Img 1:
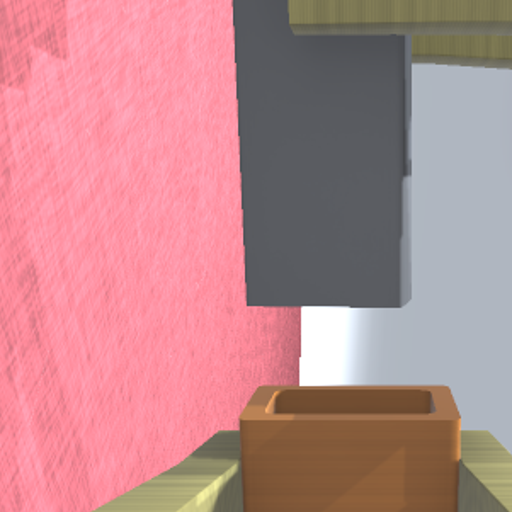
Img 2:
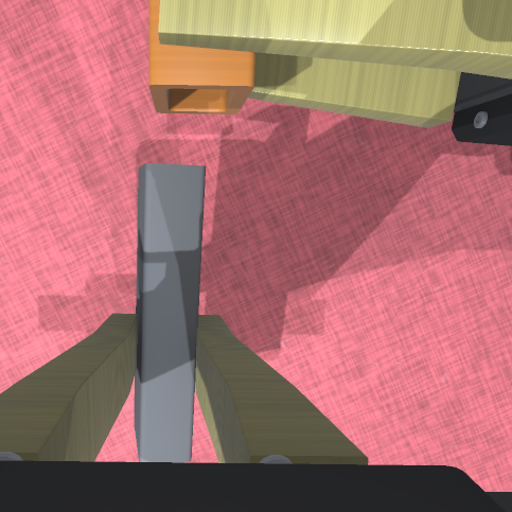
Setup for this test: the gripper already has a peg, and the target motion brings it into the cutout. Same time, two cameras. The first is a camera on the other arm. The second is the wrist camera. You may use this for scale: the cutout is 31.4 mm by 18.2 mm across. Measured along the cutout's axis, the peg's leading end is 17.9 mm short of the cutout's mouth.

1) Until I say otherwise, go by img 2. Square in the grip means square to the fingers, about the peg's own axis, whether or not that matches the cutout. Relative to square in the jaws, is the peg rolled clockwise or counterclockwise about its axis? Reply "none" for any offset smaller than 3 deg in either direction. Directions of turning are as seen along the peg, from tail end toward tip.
Clockwise
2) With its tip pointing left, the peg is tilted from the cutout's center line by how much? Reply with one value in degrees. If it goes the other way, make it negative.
-1
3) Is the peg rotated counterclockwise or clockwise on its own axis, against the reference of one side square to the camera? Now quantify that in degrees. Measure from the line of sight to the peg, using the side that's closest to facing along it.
8 deg clockwise
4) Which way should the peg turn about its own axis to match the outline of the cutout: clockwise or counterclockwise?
Counterclockwise
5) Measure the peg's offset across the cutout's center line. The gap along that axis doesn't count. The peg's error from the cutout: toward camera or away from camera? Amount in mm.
Away from camera, 4.1 mm.
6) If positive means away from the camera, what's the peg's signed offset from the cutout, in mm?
+4.1 mm
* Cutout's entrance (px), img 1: x=351, y=401
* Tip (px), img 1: x=331, y=302
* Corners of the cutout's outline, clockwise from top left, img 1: x=275, y=389, x=430, y=389, x=437, y=414, x=263, y=414
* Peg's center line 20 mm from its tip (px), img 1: x=329, y=197
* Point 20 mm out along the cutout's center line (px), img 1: x=350, y=296
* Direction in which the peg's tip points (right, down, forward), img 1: [0.01, 0.97, 0.23]
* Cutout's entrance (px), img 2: x=198, y=101
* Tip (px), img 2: x=169, y=167
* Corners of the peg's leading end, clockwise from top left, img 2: x=138, y=168, x=145, y=162, x=207, y=166, x=188, y=171
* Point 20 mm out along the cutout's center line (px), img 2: x=197, y=174
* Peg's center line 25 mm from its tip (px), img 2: x=166, y=250
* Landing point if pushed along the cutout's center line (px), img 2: x=169, y=103
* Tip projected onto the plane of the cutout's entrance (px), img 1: x=332, y=390
